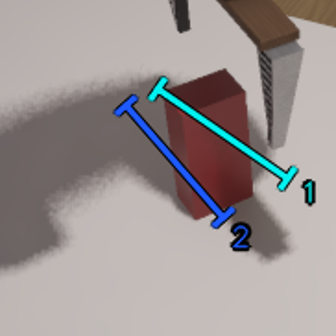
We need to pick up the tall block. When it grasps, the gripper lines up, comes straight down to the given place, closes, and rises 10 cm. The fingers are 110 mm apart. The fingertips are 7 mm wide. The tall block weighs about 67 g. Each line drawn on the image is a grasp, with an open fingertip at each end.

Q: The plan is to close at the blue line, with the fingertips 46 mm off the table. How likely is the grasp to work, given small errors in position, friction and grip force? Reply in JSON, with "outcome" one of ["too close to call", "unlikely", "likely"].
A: {"outcome": "unlikely"}
